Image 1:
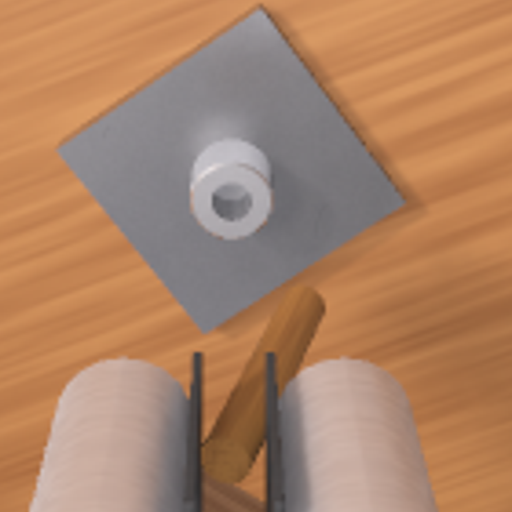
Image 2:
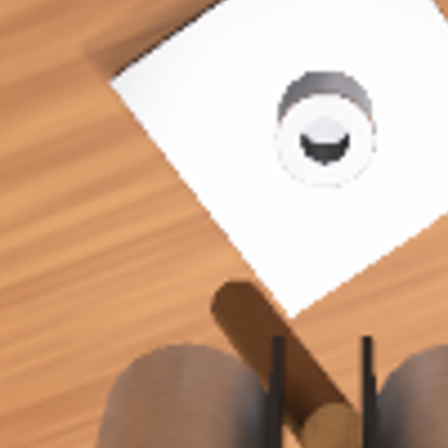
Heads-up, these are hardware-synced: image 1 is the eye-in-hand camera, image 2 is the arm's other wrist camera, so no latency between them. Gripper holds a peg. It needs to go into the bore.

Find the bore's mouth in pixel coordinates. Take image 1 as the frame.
(231, 201)
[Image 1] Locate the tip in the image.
(303, 305)
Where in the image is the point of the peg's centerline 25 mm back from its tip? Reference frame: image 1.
(237, 435)
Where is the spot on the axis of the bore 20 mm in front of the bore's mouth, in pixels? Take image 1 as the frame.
(231, 262)
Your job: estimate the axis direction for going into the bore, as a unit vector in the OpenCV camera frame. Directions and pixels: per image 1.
[0.00, -0.25, 0.97]
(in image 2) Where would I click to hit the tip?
(237, 305)
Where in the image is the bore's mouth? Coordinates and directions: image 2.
(325, 141)
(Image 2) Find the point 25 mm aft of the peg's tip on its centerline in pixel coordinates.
(317, 413)
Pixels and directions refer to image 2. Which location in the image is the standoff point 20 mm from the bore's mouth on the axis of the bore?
(325, 203)
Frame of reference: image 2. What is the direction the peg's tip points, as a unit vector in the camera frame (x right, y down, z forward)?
[-0.30, -0.11, 0.95]
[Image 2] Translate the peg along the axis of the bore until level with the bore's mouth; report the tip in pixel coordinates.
(254, 167)
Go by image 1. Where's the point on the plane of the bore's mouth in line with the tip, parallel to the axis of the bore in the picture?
(289, 181)
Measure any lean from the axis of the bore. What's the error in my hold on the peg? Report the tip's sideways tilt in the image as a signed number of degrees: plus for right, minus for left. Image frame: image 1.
17°
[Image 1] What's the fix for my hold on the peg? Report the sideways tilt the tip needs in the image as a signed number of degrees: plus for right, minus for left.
-17°
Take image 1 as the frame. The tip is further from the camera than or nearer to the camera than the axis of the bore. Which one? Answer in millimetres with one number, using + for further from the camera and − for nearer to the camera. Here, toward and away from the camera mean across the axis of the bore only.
-2.7
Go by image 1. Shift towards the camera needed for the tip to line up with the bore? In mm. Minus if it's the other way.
-2.7
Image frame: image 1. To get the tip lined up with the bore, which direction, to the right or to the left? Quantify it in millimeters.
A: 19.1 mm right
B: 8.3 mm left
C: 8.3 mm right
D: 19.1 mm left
B
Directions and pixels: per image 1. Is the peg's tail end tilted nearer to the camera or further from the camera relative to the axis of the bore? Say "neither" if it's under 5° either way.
neither
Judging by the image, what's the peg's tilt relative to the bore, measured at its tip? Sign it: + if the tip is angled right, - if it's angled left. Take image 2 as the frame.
-17°
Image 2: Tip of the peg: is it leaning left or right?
Left.
